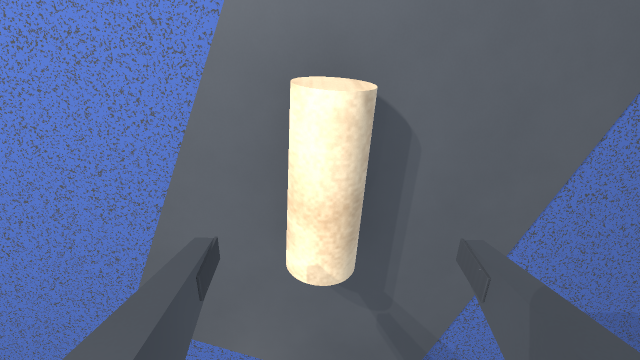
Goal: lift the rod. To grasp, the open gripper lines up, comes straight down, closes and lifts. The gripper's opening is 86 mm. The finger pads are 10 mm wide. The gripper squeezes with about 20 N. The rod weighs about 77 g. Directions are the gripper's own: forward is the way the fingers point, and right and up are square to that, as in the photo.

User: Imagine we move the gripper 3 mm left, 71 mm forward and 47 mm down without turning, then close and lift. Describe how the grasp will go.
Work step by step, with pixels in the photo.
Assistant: Open fingertips: [252, 243] and [394, 244]
Their height above the table: 10 mm
Way in: clear.
The fingers overlap it by 30 mm from their tips.
Width at the pads: 39 mm
Once gripped, the pads press on it head-on.
Weight: about 77 g
Center of mass: [326, 183], 45 mm horizontally from the middle of where it's gripped
The pads can hold that.
Answer: It's held firmly, and lifts cleanly.

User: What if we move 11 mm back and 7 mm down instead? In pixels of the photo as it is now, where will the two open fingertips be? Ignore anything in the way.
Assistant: [213, 284] and [466, 286]

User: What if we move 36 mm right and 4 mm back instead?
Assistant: [319, 254] and [562, 256]

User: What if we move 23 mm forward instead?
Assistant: [232, 215] and [437, 217]
